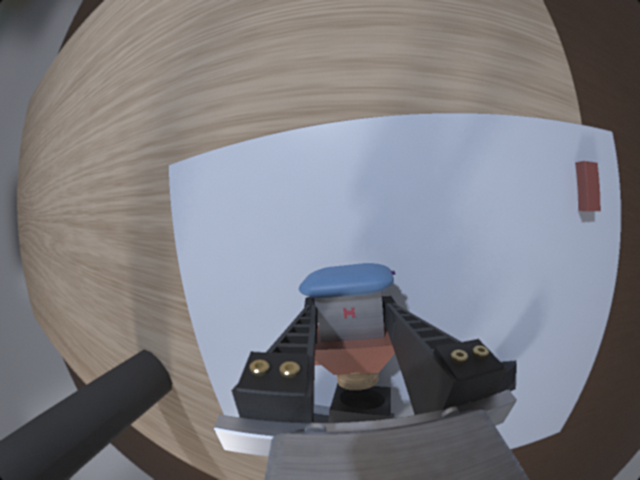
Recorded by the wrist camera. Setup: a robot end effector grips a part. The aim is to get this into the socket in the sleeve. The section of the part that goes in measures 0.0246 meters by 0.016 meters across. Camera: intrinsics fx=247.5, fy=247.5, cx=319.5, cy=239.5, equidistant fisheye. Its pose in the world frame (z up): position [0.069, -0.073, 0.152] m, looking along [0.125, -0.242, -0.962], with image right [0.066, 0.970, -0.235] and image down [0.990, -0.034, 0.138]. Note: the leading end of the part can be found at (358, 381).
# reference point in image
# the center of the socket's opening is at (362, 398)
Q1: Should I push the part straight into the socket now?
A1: No. Swing the part's rear end 9 degrees to the right, pivoting on its tip. Twist it 3 degrees clockwise, as seen from its rear end. Shift the part 0.4 cm to the right and 0.3 cm nearer to the camera. Then push it straight in.
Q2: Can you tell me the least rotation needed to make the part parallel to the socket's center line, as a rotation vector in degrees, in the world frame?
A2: [0, 0, -9]
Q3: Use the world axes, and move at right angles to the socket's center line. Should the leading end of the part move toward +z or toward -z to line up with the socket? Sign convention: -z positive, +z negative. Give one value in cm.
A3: -0.3
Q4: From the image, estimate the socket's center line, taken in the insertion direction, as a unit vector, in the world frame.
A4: [1.00, -0.08, 0.00]
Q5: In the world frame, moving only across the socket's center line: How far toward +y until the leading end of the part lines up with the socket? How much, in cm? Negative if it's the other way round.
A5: 0.4
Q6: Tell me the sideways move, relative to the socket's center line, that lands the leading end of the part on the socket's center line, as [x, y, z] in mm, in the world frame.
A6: [0.3, 3.9, 3.2]
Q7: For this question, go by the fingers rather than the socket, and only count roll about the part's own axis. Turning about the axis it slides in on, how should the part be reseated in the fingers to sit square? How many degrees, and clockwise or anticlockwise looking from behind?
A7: 11 degrees anticlockwise
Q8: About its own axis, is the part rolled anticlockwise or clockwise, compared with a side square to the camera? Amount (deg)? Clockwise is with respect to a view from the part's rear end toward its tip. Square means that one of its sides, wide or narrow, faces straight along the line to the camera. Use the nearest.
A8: 6 degrees clockwise
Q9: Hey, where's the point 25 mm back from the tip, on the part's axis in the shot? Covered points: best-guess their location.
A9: (354, 347)
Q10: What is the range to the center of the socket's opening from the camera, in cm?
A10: 16.1 cm
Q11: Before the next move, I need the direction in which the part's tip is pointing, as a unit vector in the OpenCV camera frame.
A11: [0.14, 0.98, 0.11]
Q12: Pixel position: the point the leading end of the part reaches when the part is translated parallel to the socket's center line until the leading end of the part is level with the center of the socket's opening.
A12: (356, 394)
